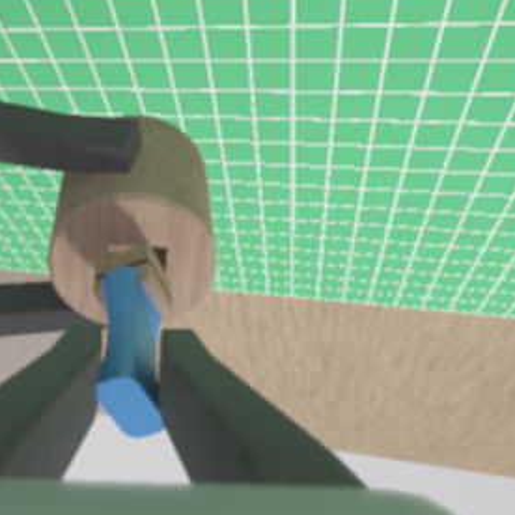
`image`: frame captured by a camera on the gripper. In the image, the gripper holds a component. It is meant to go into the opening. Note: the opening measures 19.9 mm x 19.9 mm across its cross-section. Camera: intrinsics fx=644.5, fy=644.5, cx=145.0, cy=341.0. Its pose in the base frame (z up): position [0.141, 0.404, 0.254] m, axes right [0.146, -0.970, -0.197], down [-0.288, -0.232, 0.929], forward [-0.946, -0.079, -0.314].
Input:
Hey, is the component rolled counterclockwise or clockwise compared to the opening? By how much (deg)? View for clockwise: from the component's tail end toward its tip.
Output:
Counterclockwise, 27 degrees
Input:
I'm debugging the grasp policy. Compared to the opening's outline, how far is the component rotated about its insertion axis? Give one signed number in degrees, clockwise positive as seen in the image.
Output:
-27°
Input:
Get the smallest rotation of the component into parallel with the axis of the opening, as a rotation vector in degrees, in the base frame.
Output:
[0, 0, 0]
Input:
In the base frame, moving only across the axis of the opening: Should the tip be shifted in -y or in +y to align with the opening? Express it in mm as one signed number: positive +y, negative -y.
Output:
-1
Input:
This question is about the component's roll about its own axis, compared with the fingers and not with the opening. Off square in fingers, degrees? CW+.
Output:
-27°
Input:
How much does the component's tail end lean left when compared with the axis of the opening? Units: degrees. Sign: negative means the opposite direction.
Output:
0
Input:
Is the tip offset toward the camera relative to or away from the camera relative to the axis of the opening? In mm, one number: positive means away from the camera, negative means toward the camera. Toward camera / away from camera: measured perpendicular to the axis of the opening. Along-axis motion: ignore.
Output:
-5
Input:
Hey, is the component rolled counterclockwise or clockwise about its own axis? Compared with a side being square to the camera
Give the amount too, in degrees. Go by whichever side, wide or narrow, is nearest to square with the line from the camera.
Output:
Counterclockwise, 27 degrees
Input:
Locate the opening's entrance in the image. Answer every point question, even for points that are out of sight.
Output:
(136, 270)
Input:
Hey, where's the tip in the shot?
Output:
(134, 271)
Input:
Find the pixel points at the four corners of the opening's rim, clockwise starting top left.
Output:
(105, 244), (168, 247), (164, 294), (106, 292)
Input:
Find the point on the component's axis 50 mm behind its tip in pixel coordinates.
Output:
(130, 389)
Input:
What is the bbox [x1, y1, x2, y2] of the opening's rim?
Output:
[105, 244, 168, 294]
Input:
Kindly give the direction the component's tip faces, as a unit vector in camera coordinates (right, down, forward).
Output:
[0.01, -0.70, 0.71]
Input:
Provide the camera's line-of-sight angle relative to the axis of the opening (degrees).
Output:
38 degrees
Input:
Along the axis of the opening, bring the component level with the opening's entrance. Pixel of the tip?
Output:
(134, 259)
